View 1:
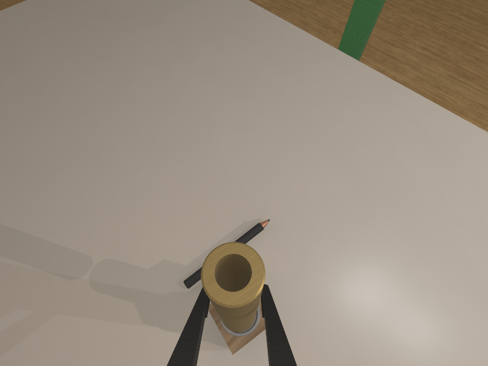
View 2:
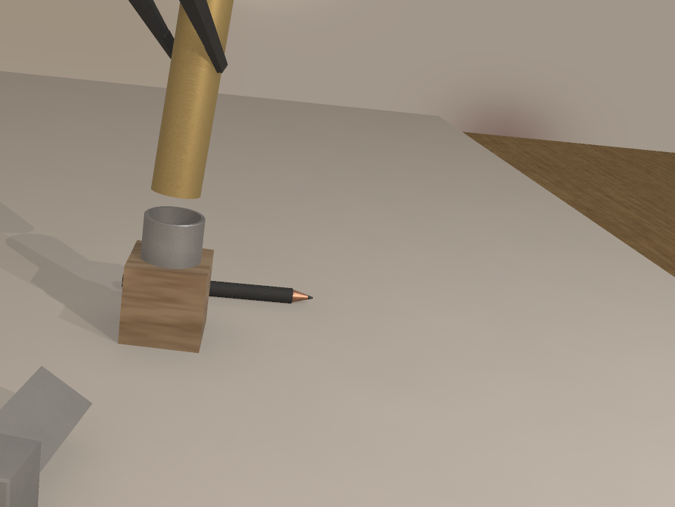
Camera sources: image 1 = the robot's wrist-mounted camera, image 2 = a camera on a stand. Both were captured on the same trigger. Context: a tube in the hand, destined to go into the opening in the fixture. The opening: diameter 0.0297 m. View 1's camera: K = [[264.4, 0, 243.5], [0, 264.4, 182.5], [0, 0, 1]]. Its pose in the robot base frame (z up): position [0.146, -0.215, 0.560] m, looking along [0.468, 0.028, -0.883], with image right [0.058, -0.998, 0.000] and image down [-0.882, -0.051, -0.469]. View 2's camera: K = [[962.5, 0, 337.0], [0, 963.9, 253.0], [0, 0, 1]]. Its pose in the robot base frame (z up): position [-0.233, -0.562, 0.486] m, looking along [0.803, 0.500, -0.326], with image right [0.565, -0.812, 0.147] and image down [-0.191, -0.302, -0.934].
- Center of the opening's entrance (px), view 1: (239,313)
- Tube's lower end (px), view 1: (238,312)
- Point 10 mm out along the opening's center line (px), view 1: (239,312)
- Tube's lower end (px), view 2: (175,192)
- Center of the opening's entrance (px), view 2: (175,215)
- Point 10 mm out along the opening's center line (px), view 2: (176,198)
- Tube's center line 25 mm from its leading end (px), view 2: (183,148)
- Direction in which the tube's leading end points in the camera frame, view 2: [-0.20, 0.95, 0.24]
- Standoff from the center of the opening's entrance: 13.4 mm
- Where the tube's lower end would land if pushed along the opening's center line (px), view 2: (173,215)
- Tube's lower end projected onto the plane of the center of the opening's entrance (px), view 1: (238,312)
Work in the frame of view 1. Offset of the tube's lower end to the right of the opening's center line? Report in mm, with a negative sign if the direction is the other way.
-1.1
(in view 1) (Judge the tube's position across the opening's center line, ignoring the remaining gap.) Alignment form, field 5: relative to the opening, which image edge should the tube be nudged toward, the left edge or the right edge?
Right edge
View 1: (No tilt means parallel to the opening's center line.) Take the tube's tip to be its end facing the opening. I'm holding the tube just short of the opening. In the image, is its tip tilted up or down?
Down
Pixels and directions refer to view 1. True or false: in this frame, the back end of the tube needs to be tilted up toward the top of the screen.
False
